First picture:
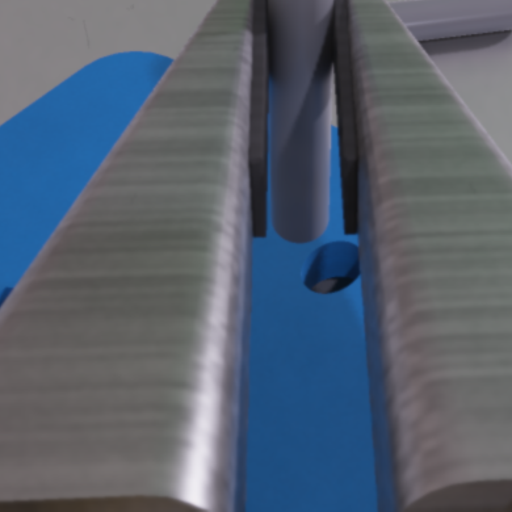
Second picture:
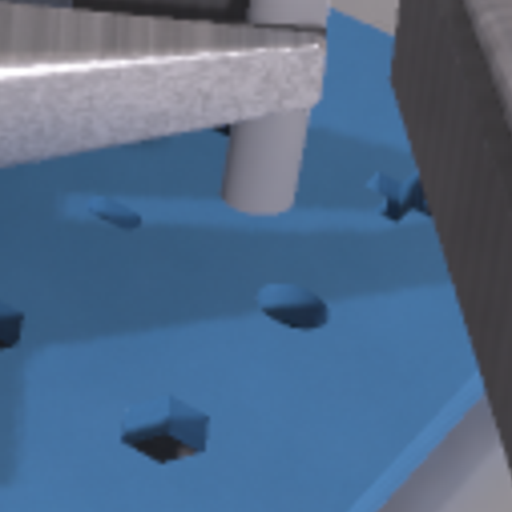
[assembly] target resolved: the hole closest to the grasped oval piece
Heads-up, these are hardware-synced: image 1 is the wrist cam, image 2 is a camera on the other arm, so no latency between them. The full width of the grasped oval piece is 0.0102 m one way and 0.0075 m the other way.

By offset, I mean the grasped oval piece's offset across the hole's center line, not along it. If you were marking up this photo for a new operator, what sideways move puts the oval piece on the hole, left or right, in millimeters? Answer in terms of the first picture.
Right, 4.4 mm
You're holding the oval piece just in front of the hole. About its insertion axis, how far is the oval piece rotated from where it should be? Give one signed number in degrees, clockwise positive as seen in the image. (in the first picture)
-35°
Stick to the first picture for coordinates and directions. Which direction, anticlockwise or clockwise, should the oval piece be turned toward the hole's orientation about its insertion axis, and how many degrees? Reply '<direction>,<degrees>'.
clockwise,35
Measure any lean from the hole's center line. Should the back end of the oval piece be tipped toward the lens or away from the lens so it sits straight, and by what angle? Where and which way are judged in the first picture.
Toward the lens, 3°
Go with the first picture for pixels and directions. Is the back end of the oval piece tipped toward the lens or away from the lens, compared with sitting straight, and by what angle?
Away from the lens, 3°
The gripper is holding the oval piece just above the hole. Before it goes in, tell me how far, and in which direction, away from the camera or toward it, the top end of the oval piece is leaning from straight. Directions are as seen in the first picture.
3 degrees, away from the camera
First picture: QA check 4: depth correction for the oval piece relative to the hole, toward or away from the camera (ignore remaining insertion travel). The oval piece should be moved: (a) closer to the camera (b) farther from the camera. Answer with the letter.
b
